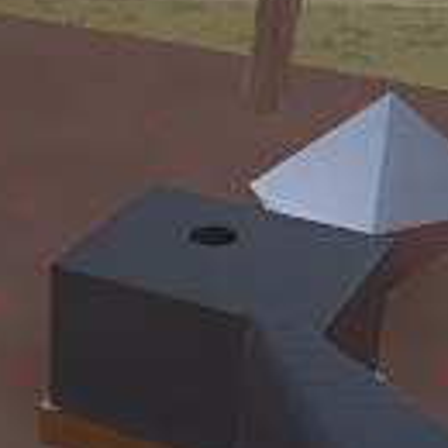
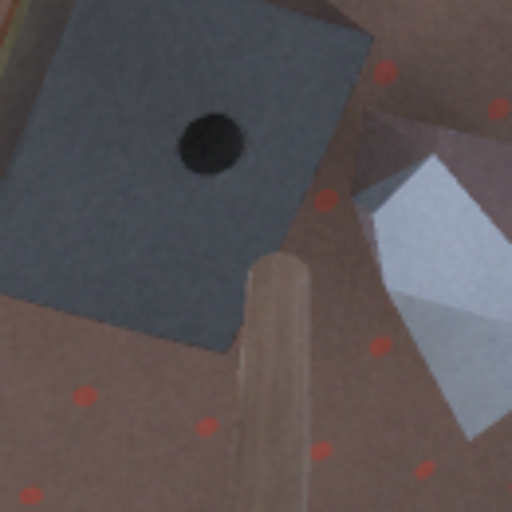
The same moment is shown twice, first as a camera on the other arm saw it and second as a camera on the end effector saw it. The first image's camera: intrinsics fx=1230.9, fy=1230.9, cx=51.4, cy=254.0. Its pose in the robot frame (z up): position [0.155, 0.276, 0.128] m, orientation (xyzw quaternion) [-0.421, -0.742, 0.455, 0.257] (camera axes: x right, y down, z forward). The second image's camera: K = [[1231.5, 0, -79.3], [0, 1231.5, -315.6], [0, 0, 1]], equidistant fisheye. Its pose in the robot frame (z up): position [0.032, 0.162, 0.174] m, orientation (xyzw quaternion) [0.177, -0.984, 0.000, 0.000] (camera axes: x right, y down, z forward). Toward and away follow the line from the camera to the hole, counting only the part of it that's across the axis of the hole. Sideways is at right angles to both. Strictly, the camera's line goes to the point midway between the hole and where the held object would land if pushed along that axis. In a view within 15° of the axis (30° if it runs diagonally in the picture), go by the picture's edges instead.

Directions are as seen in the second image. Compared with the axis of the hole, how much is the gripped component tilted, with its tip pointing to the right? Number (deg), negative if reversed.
16
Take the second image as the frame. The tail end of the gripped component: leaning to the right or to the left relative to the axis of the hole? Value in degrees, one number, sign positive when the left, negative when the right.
16
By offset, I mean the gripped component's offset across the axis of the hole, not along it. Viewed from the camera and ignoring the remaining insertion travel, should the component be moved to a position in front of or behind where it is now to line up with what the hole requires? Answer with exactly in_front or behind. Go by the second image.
in_front
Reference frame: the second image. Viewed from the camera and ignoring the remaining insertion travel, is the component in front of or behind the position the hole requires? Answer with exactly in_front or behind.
behind
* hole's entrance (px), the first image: (212, 234)
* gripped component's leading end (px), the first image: (262, 101)
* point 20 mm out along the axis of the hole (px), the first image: (219, 124)
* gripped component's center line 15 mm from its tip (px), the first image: (275, 22)
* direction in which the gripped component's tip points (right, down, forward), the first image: [-0.02, 0.72, 0.69]
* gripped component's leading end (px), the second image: (278, 278)
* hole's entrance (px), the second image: (212, 146)
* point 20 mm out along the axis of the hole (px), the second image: (254, 212)
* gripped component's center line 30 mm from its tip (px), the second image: (269, 456)
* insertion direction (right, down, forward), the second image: [0.00, 0.00, 1.00]
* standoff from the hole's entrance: 23.5 mm
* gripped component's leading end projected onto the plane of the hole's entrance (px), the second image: (227, 194)
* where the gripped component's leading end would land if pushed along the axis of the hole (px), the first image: (251, 231)
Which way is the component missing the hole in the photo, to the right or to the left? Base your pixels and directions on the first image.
It's missing it to the right.
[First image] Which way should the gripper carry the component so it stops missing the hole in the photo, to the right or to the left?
It should carry it to the left.
